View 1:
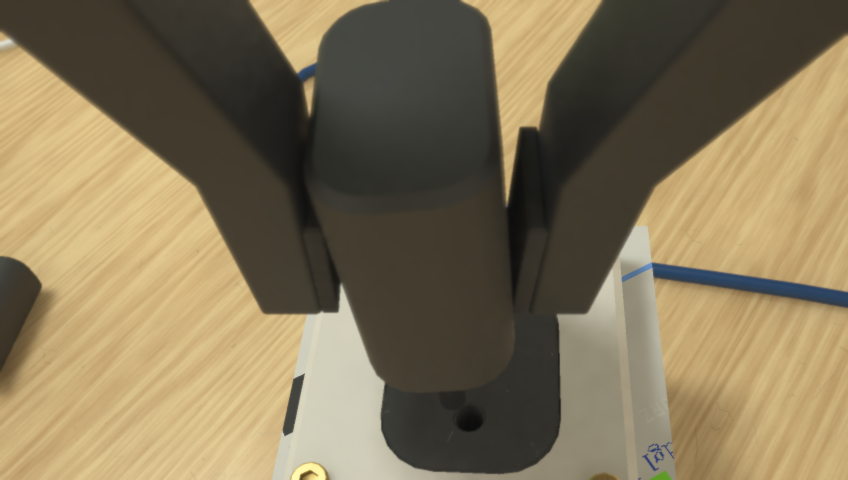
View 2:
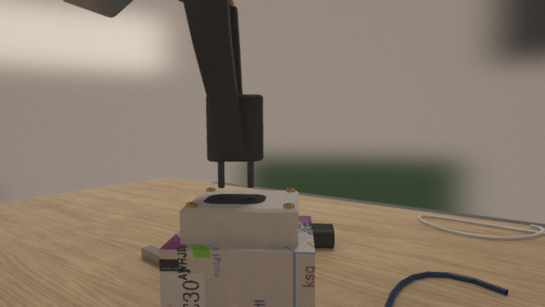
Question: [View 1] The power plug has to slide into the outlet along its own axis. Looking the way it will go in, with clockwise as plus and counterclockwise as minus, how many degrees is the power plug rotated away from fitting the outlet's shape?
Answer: -5°
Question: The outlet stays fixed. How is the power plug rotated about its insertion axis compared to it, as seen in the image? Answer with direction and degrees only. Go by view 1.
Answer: counterclockwise 5 degrees
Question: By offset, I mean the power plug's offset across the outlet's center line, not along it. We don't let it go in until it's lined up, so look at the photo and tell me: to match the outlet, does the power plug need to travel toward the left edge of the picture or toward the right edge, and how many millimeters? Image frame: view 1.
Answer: Toward the right edge, 3 mm
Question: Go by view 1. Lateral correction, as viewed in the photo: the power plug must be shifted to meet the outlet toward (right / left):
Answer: Right
